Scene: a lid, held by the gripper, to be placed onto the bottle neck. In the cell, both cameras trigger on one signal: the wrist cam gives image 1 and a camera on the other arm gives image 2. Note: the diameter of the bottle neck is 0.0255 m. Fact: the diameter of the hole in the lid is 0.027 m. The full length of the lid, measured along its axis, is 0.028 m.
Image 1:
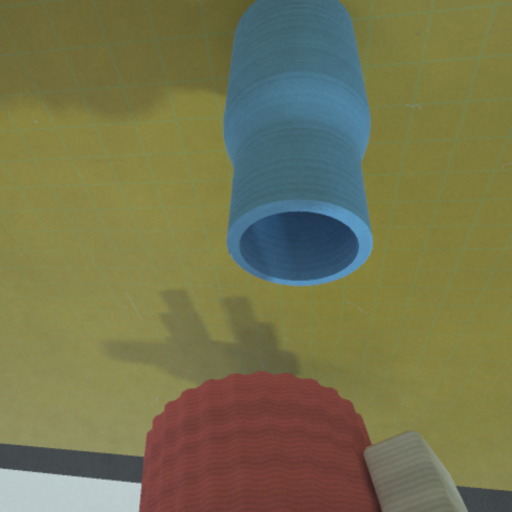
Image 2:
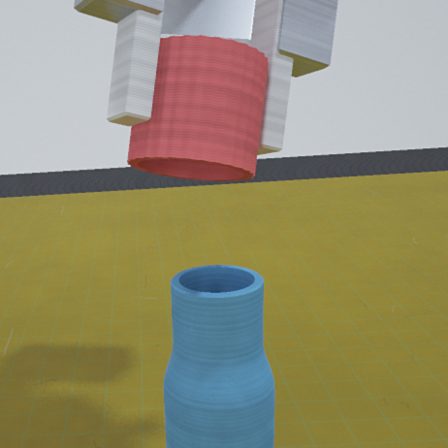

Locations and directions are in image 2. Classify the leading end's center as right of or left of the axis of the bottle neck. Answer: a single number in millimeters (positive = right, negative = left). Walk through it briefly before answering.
Leading end at (190, 170), bottle neck at (216, 279)
Gap along the axis ≈ 31.8 mm
Pushed straight on, it lands at (193, 287)
Its miss has a component of 23.0 px left
Scale that way ≈ 3.69 px/mm
Offset = 23.0 / 3.69 = 6.2 mm
So: -6.2
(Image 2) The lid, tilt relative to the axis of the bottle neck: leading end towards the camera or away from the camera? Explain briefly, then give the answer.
If it were straight, the lid would be seen about 79° from end-on
It's seen about 99° from end-on
Its tail end leans 99 - 79 = 20° away from the camera, so its leading end points towards the camera
So: towards
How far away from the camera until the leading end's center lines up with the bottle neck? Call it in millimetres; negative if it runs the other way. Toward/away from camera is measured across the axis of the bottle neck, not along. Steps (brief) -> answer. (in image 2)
Image 2: leading end at (190, 170), bottle neck at (216, 279)
Image 1: leading end at (255, 449), bottle neck at (297, 249)
Let g be the gap along the axis, d the offset away from image 2's camera, and s the offset to the right in image 2
s ≈ -6.2 mm
In image 2 it looks 27.7 mm out along the axis: 0.94 g + 0.34 d + 0.01 s = 27.7
In image 1 it looks 29.2 mm out along the axis: 0.81 g - 0.58 d + 0.05 s = 29.2
Solving: g = 31.8 mm, d = -6.4 mm
So: 6.4
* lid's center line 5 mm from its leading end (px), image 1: (259, 483)
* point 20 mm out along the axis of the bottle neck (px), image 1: (300, 356)
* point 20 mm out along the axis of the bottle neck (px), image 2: (215, 208)
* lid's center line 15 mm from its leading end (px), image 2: (197, 111)
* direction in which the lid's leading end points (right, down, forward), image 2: [-0.12, 0.99, 0.01]
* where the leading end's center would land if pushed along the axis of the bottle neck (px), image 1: (261, 267)
